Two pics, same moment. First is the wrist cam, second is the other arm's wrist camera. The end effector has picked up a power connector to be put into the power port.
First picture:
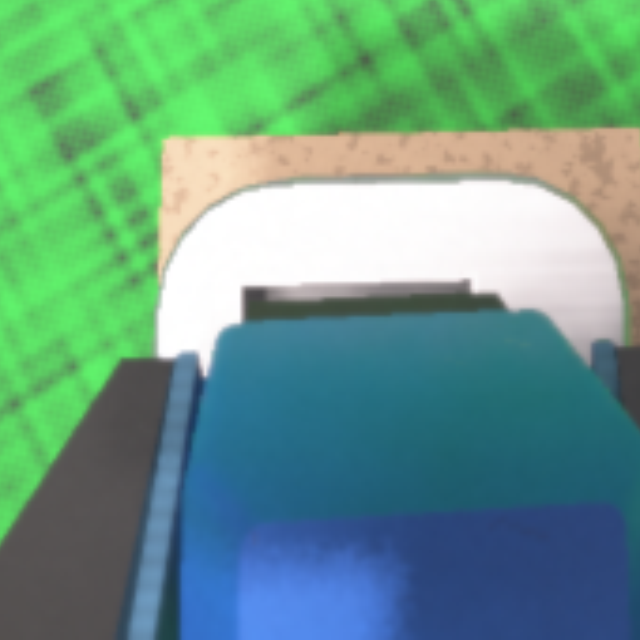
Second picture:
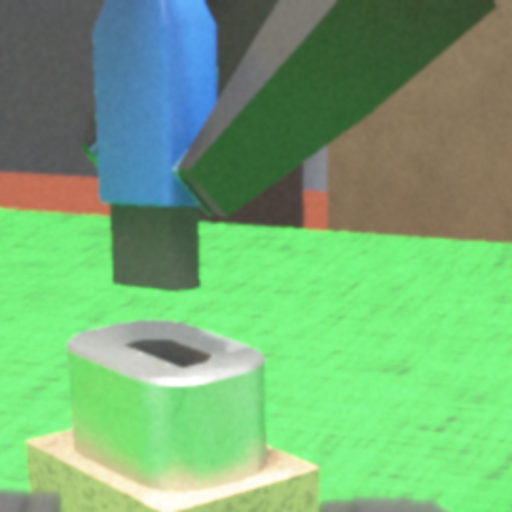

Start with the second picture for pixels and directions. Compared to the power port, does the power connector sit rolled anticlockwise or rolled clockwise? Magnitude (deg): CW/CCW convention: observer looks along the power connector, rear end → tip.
0 deg
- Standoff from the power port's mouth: 13.0 mm
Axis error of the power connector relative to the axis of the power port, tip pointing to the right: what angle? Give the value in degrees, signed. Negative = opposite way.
-1
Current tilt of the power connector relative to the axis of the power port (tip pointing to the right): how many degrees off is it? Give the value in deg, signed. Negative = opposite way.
-1
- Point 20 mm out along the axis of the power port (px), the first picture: (337, 367)
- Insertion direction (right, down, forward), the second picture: [0.02, 0.91, 0.42]
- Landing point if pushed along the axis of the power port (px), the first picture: (383, 333)
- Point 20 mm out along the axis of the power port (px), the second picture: (166, 254)
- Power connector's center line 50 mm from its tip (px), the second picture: (153, 26)
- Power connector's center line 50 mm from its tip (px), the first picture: (427, 574)
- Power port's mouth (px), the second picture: (171, 351)
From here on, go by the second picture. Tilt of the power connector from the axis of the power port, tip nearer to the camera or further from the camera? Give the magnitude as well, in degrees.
Nearer, 9 deg
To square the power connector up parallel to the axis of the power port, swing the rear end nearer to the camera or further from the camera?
Nearer
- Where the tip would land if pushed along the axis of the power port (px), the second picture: (163, 349)
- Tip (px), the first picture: (373, 351)
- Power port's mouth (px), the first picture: (357, 337)
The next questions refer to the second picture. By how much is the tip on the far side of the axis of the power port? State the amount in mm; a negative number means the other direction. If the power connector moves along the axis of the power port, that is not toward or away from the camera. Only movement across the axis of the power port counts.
1.9
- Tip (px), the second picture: (160, 287)
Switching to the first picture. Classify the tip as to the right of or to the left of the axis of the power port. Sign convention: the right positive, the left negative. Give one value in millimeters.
2.5
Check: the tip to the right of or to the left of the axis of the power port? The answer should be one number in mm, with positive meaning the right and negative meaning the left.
2.5
